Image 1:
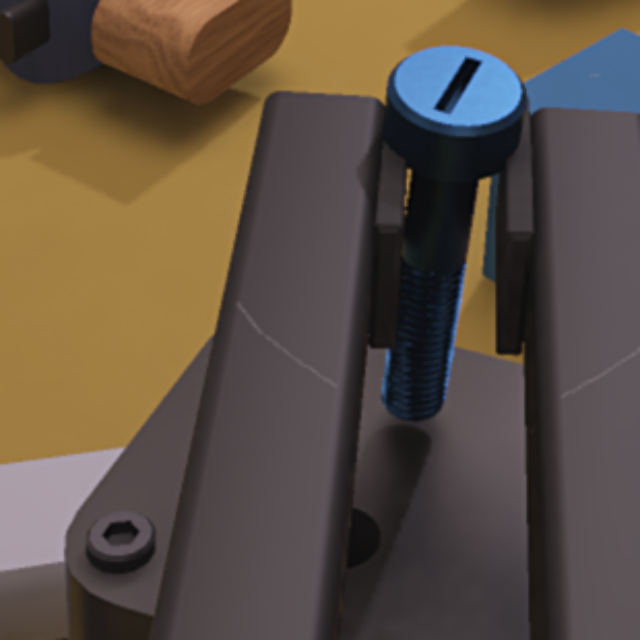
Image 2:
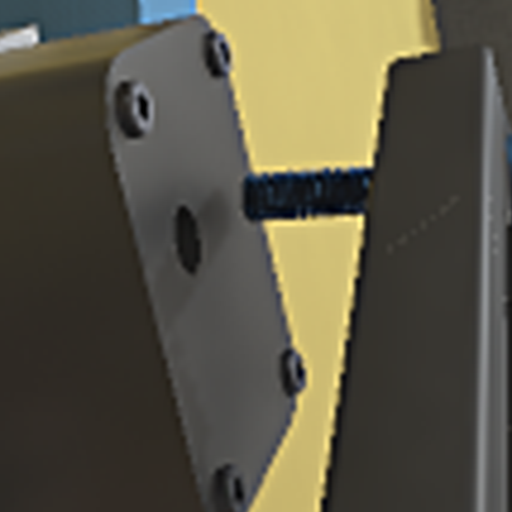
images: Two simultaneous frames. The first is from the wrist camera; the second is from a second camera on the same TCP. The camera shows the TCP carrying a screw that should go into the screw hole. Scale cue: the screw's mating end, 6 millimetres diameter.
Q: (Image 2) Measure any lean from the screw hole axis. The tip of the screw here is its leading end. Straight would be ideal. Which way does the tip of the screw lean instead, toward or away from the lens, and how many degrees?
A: Away from the lens, 4°
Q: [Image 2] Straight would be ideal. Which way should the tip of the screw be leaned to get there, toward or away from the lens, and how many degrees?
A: Toward the lens, 4°
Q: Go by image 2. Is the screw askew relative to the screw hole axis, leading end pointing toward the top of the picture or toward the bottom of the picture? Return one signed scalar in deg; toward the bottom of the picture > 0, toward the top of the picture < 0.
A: -6
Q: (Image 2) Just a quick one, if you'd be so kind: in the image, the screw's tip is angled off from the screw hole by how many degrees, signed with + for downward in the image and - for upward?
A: -6°
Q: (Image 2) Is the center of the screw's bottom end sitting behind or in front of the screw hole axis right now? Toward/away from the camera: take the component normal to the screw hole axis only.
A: Behind
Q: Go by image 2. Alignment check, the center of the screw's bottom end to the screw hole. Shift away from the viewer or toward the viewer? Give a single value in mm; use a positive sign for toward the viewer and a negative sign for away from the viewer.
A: 15.8
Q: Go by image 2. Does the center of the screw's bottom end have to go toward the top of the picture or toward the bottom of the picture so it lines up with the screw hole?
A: Down
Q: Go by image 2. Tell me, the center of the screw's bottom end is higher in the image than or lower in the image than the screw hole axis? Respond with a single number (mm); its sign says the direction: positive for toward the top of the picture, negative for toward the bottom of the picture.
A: 3.4
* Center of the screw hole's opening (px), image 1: (337, 537)
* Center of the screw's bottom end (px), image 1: (413, 398)
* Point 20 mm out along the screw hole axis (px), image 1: (345, 352)
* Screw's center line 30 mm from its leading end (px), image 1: (448, 151)
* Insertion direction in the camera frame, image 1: [-0.10, 0.88, 0.47]
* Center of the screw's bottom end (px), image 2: (249, 197)
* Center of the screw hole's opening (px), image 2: (187, 240)
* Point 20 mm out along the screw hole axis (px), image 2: (371, 207)
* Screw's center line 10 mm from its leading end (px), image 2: (331, 192)
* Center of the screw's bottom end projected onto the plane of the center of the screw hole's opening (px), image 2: (229, 201)
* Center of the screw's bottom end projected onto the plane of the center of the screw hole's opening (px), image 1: (411, 419)
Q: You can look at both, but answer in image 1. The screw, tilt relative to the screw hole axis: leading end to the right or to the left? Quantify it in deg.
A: Left, 3 degrees
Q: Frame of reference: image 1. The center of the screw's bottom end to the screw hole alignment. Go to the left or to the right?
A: Left
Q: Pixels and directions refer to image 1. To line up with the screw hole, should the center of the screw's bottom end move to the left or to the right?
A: Left
